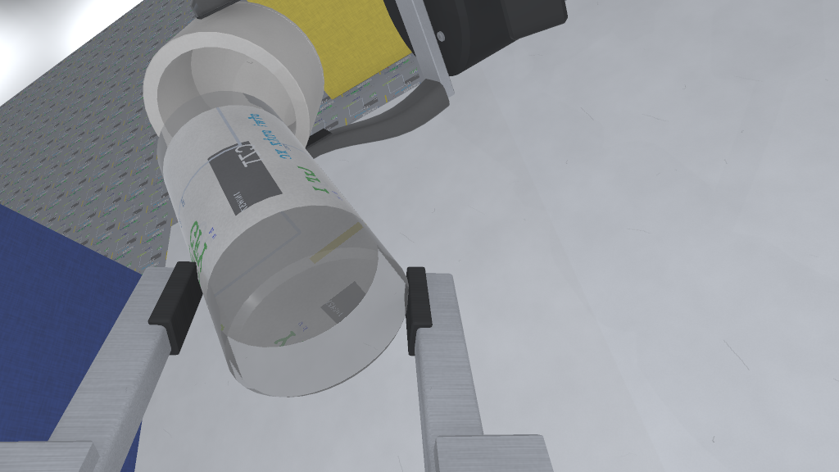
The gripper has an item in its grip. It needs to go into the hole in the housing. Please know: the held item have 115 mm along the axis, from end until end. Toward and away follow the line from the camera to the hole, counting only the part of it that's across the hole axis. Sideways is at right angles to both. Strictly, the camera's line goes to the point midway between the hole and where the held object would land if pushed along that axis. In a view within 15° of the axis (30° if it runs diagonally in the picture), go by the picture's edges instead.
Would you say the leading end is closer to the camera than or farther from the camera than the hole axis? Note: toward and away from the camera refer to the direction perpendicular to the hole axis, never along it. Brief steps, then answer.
Leading end at (225,150), hole at (227,115)
Gap along the axis ≈ 16.6 mm
Pushed straight in, it lands at (236,132)
Its miss has a component of 9.8 px farther from the camera
Scale that way ≈ 1.91 px/mm
Offset = 9.8 / 1.91 = 5.1 mm
Final answer: Farther

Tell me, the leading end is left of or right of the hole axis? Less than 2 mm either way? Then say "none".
Right
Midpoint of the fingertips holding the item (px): (305,280)
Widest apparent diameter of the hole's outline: 148 px
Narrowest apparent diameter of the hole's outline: 115 px
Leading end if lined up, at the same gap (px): (216,132)
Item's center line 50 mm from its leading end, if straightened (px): (183,220)
